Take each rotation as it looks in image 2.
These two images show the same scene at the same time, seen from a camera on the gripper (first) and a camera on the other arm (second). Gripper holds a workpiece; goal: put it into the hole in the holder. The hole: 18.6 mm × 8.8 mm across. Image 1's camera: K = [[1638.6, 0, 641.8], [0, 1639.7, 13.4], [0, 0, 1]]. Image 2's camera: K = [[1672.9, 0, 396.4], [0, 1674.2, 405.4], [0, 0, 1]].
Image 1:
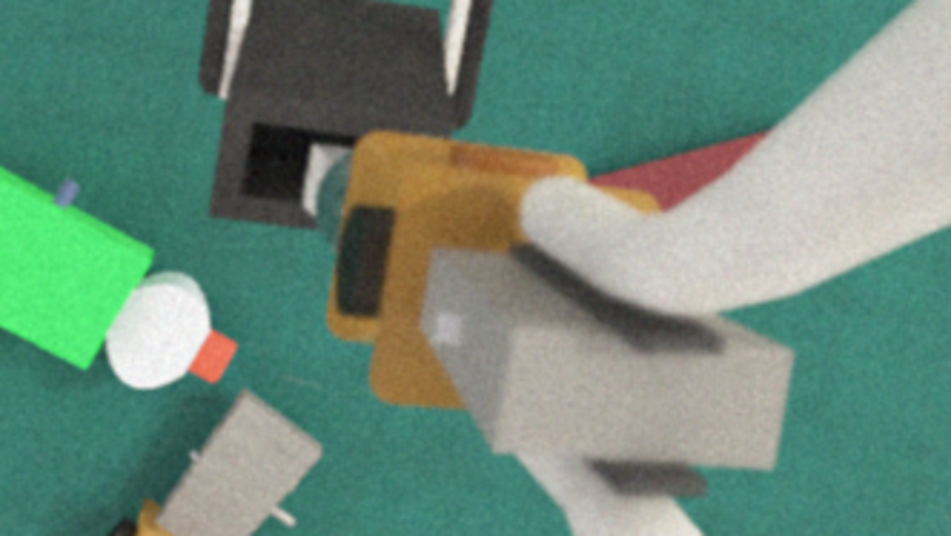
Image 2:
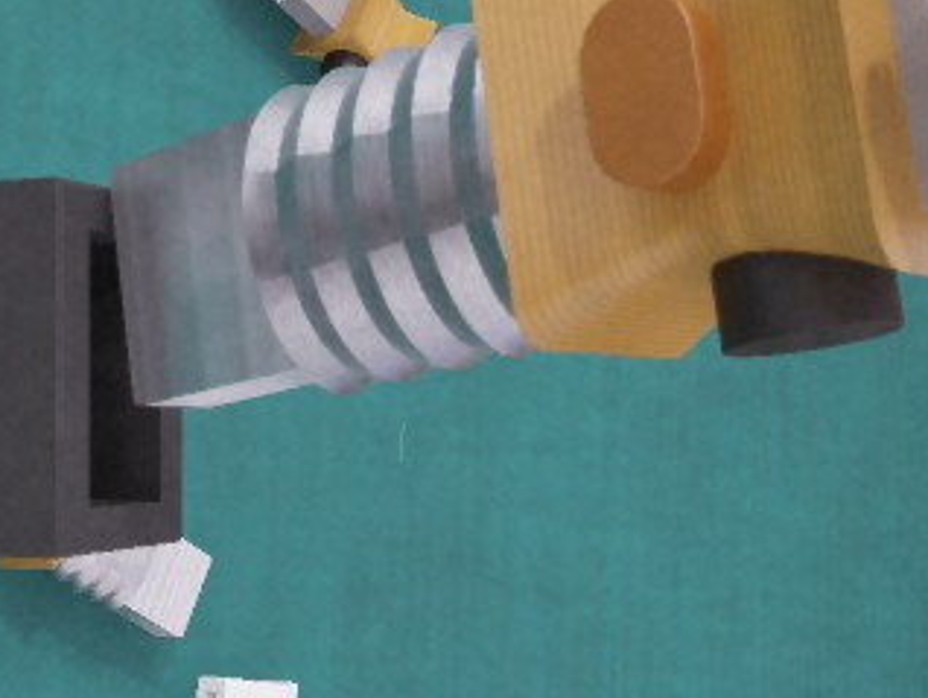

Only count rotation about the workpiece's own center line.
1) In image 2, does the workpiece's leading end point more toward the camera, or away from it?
Away

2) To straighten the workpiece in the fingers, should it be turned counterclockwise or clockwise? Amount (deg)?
Counterclockwise, 2.6°
